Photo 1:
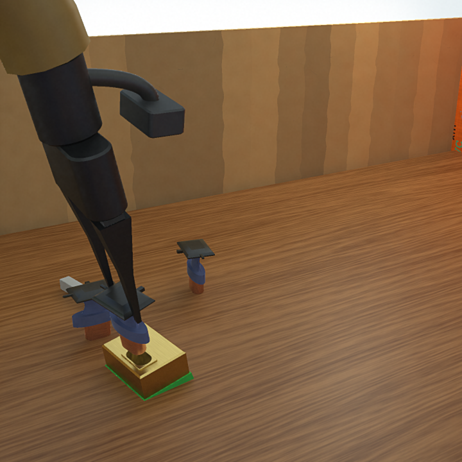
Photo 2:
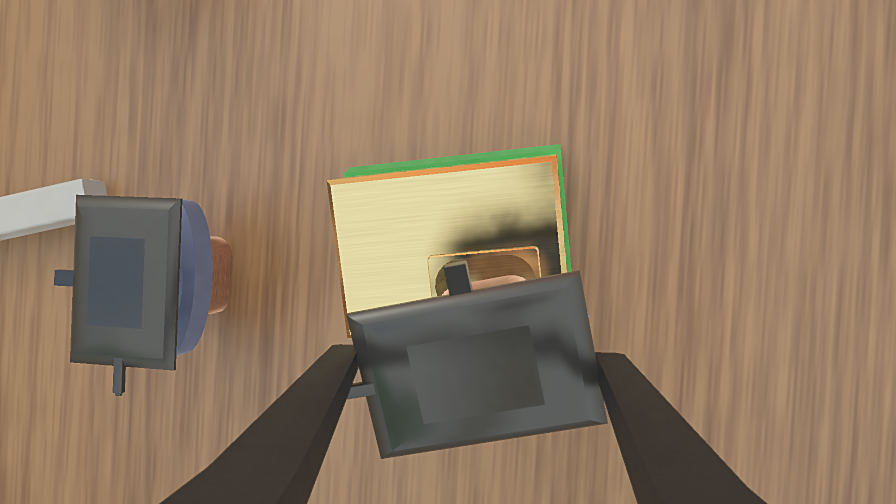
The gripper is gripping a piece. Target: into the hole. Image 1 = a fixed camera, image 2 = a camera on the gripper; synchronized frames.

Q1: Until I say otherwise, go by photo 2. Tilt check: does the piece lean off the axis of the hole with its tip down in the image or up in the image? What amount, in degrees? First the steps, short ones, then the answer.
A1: Tip at (487, 303)
50 mm back along its center line: (479, 353)
If it were straight, that would be at (467, 346)
The difference has a component of 6.6 px down in the image
At about 3.87 px/mm, that's 6.6 / 3.87 = 1.7 mm
Its back end leans asin(1.7 / 50) = 2° that way, so its tip points up in the image
Final answer: 2 degrees up

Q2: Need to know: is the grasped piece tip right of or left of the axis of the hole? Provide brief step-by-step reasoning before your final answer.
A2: Tip at (487, 303), hole at (485, 284)
Gap along the axis ≈ 15.1 mm
Pushed straight in, it lands at (491, 293)
Its miss has a component of 6.8 px right
Scale that way ≈ 2.96 px/mm
Offset = 6.8 / 2.96 = 2.3 mm
Final answer: Right

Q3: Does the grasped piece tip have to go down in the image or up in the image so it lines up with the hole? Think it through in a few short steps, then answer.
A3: Tip at (487, 303), hole at (485, 284)
Gap along the axis ≈ 15.1 mm
Pushed straight in, it lands at (491, 293)
Its miss has a component of 9.1 px down in the image
Scale that way ≈ 2.91 px/mm
Offset = 9.1 / 2.91 = 3.1 mm
Final answer: Up

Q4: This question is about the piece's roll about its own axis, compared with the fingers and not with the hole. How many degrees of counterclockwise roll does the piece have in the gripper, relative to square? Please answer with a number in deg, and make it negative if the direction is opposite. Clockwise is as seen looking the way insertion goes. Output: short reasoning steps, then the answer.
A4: Across its tip, its midline runs from (442, 311) to (533, 294)
Square in the fingers, that would run from (441, 301) to (534, 305)
So it's rolled about 13° counterclockwise
Final answer: 13

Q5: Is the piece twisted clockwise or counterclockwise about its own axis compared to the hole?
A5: Counterclockwise

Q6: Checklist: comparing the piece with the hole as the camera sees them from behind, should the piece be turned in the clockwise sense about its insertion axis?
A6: Yes

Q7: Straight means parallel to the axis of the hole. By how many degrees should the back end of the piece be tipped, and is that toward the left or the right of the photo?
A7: 3°, toward the left.

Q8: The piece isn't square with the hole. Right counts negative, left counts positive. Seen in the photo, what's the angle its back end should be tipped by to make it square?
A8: 3°

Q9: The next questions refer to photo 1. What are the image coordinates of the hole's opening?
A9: (138, 356)

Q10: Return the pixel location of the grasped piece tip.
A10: (134, 346)

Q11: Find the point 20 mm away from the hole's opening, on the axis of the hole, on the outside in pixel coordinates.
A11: (135, 340)

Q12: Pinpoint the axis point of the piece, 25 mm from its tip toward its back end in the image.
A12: (129, 327)

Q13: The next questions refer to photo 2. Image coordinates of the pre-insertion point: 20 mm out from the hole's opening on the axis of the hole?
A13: (478, 296)

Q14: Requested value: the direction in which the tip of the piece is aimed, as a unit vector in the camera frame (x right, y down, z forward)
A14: [0.09, -0.18, 0.98]

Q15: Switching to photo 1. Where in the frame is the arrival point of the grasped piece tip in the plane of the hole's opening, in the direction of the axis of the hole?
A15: (136, 358)
